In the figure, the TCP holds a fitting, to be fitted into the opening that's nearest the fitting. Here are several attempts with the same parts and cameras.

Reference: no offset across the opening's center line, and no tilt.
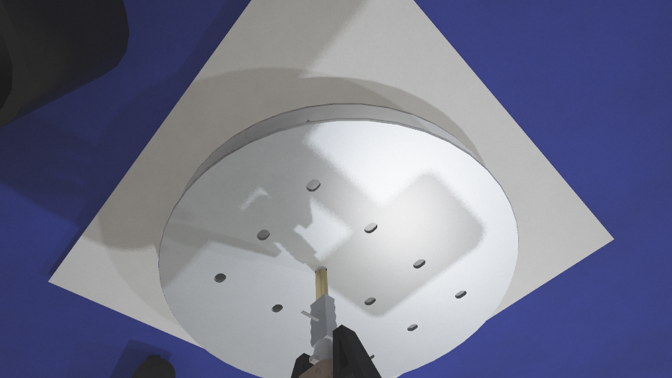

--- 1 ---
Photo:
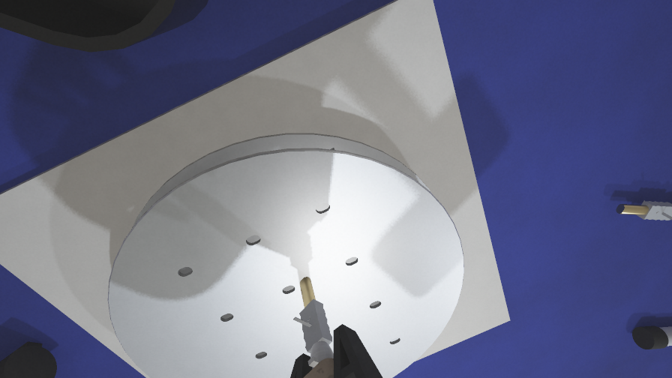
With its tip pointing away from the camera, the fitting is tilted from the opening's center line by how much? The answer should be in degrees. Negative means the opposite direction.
1
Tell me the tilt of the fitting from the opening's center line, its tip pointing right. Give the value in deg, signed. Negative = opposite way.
-3
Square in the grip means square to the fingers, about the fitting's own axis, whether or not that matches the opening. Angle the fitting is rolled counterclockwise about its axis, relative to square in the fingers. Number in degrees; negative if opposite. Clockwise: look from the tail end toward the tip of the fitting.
0
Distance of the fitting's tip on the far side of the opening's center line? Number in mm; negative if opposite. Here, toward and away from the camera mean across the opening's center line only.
-3.4
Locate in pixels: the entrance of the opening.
[288, 289]
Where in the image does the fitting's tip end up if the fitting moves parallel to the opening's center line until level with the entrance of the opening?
[304, 280]
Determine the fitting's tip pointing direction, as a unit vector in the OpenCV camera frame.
[-0.23, -0.45, 0.87]

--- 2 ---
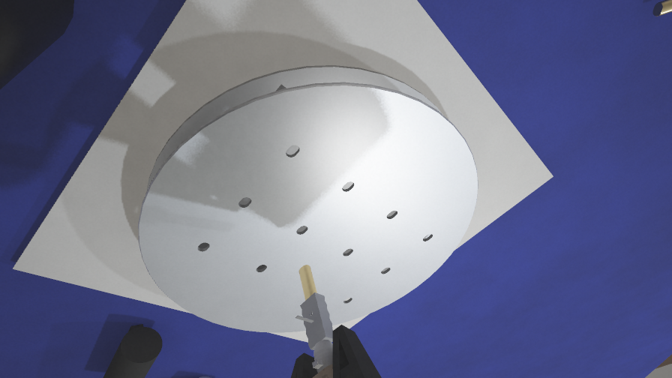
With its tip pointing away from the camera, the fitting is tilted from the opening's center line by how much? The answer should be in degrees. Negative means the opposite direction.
2
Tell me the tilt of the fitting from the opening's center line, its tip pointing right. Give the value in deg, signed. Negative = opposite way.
-2
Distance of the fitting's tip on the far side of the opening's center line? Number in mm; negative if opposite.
3.3
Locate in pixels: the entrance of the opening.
[302, 230]
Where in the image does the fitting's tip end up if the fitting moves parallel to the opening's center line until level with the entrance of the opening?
[298, 236]
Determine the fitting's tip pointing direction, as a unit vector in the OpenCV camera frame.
[-0.25, -0.60, 0.76]

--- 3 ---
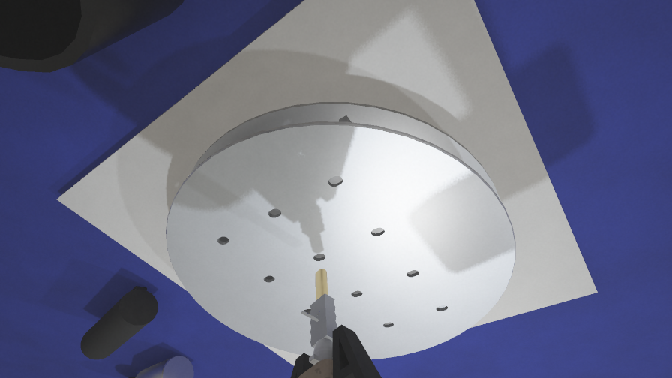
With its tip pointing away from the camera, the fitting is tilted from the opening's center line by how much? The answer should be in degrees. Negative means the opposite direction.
7
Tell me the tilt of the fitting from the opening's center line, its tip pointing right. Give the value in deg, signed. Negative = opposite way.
-7
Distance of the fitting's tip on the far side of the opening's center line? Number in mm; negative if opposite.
0.1
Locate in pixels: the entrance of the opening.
[319, 257]
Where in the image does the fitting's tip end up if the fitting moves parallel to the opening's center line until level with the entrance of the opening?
[322, 257]
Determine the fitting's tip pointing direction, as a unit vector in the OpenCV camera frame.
[-0.07, -0.52, 0.85]
